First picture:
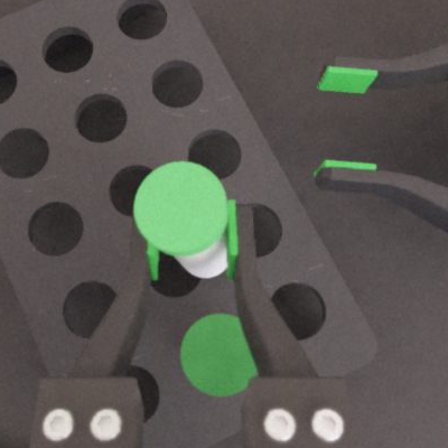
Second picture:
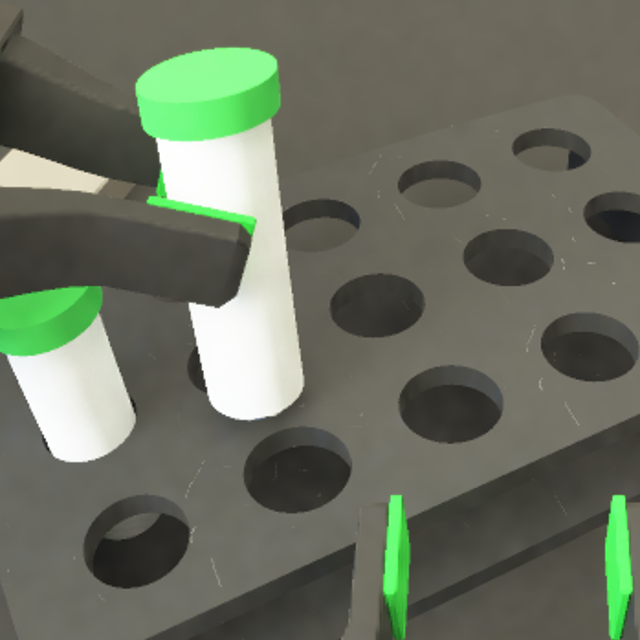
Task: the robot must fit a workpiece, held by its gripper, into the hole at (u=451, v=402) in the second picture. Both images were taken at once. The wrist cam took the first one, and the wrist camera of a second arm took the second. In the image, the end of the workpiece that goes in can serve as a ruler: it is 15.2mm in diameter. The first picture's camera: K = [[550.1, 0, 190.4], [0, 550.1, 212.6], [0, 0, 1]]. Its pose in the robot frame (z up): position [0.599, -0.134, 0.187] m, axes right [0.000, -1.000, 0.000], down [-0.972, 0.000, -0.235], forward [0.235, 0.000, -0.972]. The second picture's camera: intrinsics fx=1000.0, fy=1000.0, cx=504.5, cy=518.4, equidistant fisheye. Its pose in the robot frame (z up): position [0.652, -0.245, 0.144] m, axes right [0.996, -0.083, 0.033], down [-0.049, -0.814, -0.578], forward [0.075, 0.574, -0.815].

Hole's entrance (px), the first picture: (214, 154)
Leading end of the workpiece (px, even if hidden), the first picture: (205, 252)
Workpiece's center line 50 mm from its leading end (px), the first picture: (182, 210)
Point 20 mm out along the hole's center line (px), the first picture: (217, 129)
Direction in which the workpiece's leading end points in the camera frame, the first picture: [0.12, 0.24, 0.96]
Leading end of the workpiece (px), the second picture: (257, 391)
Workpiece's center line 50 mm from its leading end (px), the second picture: (209, 97)
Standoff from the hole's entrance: 1.9 mm
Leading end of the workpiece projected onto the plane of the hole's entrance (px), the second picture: (258, 399)
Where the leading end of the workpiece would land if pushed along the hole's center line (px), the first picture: (205, 253)

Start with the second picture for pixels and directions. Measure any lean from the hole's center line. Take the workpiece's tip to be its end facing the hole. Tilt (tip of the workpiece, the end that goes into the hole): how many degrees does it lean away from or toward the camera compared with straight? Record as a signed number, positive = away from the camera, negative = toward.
-6.9°

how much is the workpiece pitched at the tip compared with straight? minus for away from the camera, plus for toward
+6.9°

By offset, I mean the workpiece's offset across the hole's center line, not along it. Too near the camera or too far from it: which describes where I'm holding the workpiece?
Too far from it.

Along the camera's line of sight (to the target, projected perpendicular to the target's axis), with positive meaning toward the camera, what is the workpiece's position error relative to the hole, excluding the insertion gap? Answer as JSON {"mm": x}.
{"mm": -6.0}
